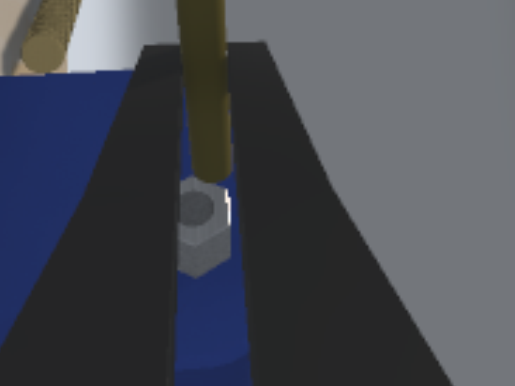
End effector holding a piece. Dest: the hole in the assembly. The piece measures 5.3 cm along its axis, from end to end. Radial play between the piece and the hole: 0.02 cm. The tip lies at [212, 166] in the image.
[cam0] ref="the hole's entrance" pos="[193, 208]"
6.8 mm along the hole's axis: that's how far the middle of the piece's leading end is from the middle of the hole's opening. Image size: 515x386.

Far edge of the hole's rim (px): [193, 190]
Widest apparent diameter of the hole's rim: 42 px
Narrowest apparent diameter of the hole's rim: 36 px
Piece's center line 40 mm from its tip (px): [200, 11]
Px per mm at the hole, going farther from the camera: 4.3
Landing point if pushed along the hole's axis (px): [212, 188]
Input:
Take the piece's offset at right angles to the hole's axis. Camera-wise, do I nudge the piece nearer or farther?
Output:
nearer
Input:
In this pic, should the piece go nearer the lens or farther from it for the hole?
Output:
Nearer
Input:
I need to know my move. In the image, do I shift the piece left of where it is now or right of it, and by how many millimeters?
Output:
Left of it, 3.9 mm
